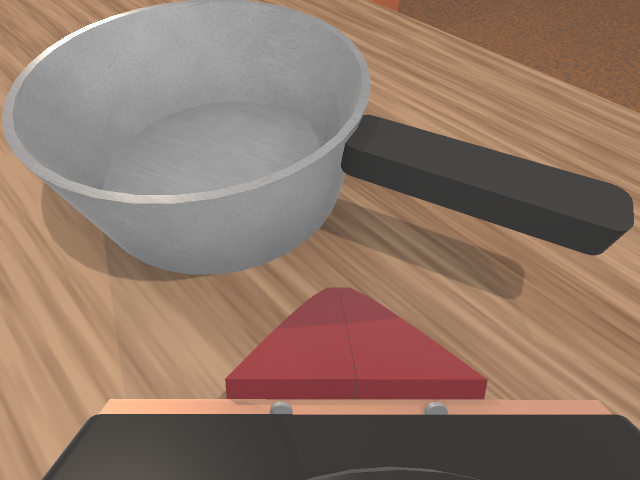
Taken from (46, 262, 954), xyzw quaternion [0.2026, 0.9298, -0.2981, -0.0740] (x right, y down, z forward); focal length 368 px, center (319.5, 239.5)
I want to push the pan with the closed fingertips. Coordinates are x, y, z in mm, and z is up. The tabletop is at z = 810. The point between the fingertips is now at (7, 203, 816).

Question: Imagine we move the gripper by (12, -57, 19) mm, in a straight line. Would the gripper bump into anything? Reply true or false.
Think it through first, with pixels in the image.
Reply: Path of the gripper's tip: (338, 299) to (260, 185)
Height above the table: 6 mm to 25 mm
After 30 mm, a finger hits the pan at (287, 229).
Answer: true

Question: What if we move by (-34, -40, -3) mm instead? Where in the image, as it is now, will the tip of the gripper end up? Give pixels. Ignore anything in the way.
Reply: (363, 212)
